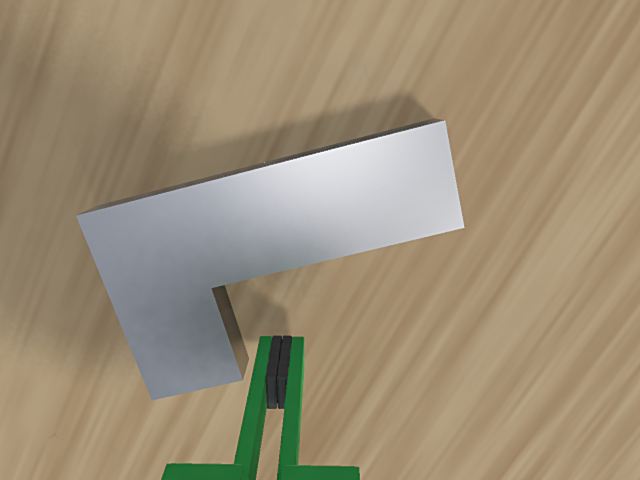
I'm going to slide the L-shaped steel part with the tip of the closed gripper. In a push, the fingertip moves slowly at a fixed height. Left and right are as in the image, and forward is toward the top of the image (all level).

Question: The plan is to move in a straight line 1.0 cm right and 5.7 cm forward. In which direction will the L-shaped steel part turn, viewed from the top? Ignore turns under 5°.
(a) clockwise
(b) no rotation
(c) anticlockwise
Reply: c

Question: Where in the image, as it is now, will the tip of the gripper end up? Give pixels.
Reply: (323, 113)

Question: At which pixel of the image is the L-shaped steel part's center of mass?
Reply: (251, 245)
